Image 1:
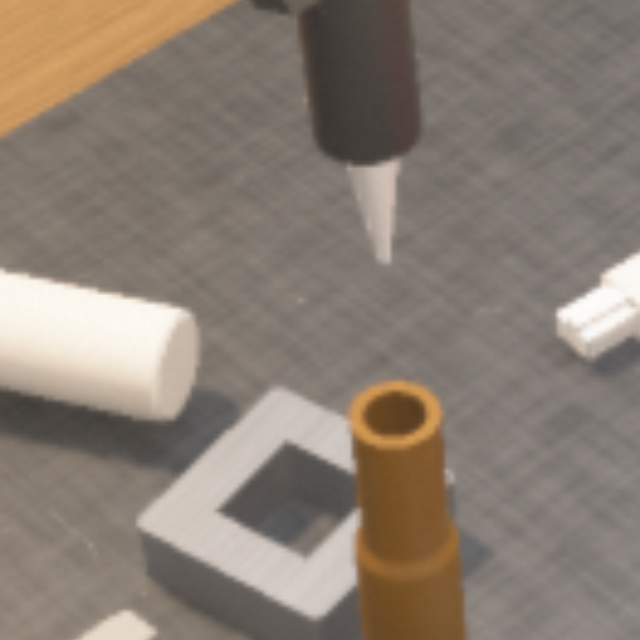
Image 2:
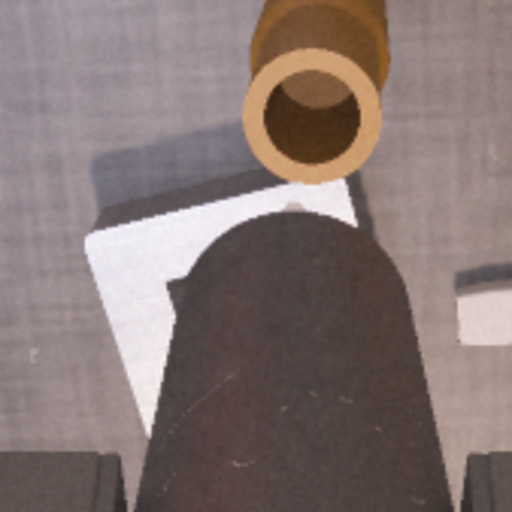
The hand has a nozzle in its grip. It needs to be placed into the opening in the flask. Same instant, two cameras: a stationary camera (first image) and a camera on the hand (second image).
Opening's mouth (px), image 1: (394, 414)
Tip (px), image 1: (384, 259)
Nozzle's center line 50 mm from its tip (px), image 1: (357, 42)
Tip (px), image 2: (293, 211)
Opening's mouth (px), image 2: (312, 117)
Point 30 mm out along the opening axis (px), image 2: (303, 186)
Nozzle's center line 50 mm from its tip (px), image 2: (293, 420)
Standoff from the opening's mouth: 39 mm
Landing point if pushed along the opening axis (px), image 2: (307, 117)
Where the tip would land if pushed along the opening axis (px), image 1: (397, 413)

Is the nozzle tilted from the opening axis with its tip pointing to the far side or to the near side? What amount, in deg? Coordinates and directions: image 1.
Far side, 2.1°

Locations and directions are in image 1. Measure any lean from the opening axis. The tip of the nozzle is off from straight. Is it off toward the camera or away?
away

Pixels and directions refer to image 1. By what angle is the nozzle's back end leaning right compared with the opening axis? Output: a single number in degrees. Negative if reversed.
-1.5

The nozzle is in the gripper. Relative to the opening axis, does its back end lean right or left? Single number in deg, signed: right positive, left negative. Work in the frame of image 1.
-1.5
